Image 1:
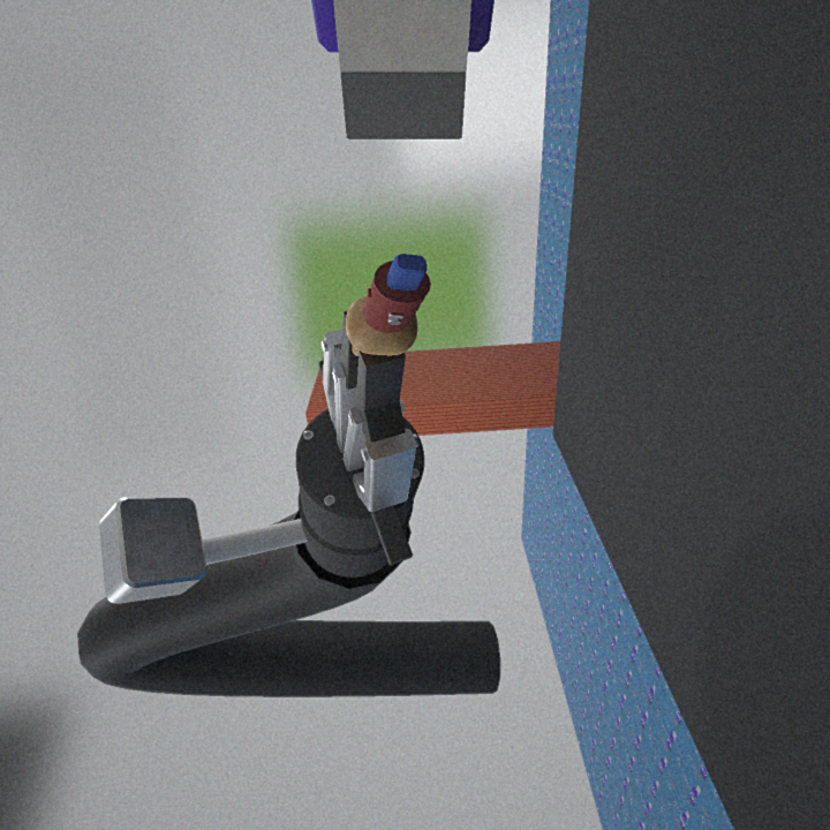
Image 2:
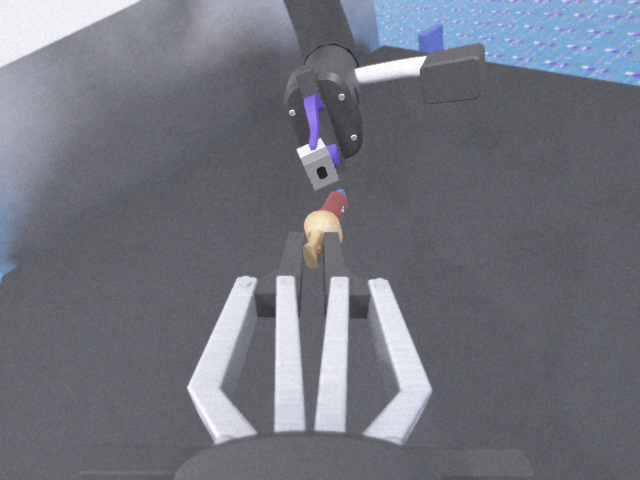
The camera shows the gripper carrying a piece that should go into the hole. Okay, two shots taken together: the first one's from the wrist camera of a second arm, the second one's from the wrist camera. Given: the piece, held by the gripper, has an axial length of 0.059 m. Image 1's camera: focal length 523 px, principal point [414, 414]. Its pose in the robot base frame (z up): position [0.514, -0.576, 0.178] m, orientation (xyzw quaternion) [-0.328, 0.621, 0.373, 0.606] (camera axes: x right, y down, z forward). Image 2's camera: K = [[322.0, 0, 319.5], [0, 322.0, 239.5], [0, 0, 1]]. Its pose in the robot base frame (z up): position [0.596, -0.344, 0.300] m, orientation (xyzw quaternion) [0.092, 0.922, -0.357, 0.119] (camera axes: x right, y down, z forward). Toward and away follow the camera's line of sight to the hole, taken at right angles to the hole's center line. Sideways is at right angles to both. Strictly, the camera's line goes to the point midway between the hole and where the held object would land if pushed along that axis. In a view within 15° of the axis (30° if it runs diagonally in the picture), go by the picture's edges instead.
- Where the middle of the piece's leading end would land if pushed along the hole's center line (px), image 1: [411, 131]
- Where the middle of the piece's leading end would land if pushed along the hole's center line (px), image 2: [329, 171]
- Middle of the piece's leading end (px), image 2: [342, 194]
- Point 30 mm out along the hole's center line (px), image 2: [334, 198]
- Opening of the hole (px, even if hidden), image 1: [405, 120]
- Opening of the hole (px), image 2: [322, 173]
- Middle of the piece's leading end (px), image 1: [411, 262]

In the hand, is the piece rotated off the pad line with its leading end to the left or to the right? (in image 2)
Right
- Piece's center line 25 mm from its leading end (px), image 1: [390, 306]

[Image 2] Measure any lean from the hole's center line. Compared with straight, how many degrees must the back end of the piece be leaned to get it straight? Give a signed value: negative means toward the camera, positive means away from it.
+17°

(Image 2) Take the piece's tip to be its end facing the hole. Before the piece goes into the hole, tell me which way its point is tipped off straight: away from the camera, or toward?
Away
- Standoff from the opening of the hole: 28.2 mm
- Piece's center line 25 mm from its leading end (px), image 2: [330, 216]

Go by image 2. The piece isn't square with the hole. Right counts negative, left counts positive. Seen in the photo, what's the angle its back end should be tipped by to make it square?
-26°

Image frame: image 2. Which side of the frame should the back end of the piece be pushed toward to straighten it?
Right
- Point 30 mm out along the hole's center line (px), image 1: [406, 256]

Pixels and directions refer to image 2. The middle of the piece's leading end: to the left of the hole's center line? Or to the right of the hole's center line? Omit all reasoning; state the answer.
Right

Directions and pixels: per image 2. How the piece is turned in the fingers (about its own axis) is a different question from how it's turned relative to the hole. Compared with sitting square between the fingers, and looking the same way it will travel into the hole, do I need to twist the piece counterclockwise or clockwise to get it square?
clockwise

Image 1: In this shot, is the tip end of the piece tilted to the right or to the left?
It's tilted to the right.
